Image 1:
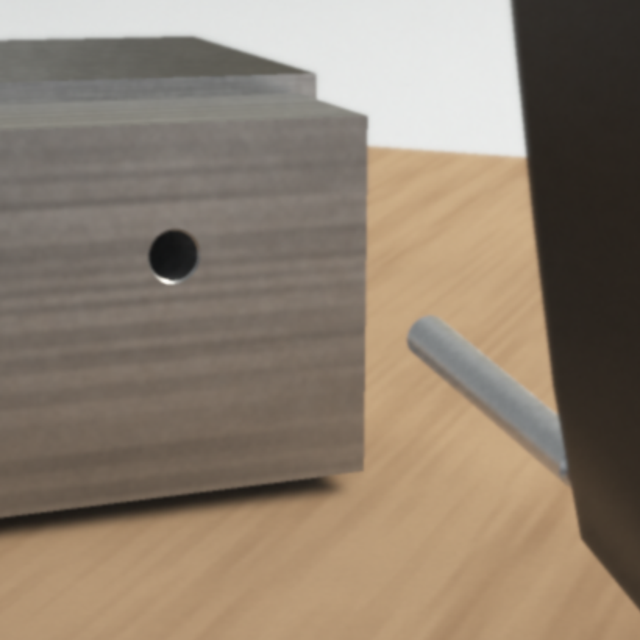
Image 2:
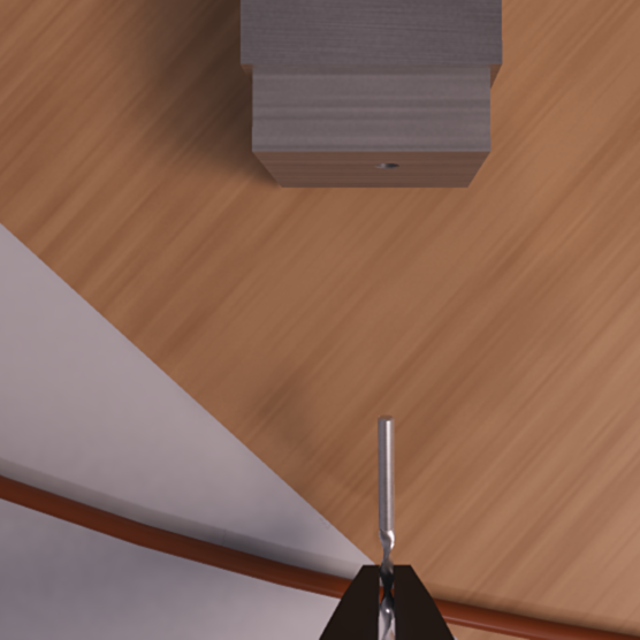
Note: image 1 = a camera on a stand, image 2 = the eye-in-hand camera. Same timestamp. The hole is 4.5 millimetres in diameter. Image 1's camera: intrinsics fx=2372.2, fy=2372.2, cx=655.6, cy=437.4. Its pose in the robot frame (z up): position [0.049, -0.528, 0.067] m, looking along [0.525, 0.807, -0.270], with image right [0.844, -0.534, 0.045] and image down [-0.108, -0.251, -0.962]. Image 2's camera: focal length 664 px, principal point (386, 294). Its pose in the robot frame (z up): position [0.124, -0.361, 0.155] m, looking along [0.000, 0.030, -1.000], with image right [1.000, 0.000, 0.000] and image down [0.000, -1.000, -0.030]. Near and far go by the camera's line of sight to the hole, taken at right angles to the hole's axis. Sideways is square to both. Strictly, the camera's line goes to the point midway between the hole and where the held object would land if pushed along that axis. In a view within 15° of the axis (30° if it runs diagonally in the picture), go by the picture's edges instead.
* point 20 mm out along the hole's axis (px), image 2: (387, 266)
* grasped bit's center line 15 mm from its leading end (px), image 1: (526, 420)
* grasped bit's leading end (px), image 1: (424, 334)

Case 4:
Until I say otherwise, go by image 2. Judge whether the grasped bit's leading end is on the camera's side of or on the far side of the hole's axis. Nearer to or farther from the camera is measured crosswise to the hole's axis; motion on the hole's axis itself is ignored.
camera's side
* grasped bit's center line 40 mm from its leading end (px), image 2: (387, 611)

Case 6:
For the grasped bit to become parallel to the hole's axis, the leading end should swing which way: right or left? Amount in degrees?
right, 0.4°
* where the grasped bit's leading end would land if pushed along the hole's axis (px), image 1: (171, 213)
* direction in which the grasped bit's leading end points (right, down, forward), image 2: [-0.01, -0.99, -0.14]
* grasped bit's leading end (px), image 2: (385, 416)
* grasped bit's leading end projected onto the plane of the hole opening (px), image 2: (385, 161)
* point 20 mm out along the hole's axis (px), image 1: (265, 302)
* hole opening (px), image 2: (387, 166)
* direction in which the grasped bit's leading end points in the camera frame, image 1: [-0.52, -0.41, 0.75]
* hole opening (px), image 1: (174, 256)

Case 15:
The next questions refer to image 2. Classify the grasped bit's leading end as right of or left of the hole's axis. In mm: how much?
left, 0.2 mm

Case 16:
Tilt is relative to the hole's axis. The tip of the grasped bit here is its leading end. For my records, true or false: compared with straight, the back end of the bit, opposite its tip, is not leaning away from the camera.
False
